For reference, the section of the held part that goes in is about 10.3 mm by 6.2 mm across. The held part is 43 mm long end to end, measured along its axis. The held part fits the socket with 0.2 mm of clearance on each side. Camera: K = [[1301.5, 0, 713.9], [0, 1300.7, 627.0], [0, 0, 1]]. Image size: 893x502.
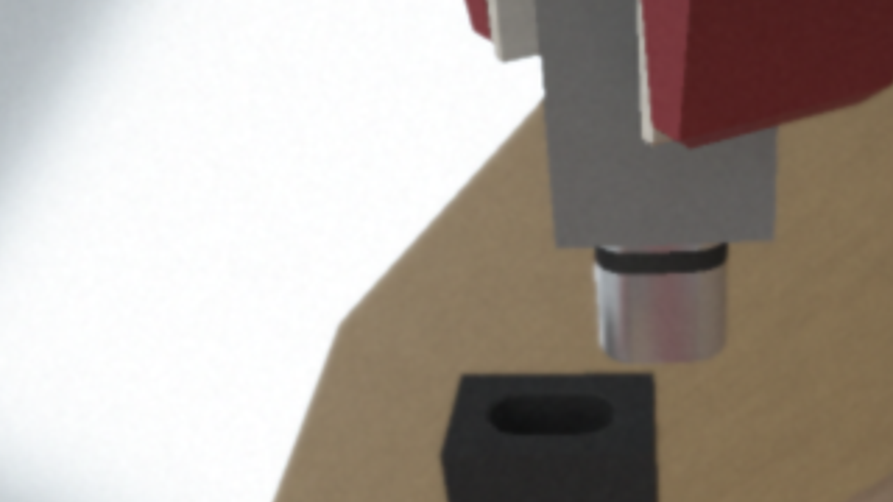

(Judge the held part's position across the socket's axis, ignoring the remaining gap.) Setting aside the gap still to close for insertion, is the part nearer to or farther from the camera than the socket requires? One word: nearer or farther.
nearer
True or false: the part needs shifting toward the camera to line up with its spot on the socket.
False
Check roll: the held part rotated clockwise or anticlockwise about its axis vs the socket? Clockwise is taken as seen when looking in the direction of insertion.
anticlockwise
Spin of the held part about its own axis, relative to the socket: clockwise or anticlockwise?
anticlockwise
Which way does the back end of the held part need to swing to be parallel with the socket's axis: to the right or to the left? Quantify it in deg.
0°
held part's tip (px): (664, 345)
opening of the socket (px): (552, 412)
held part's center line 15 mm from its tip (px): (658, 162)
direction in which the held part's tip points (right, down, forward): [0.00, 0.76, 0.65]
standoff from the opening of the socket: 6.8 mm
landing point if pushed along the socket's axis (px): (666, 417)
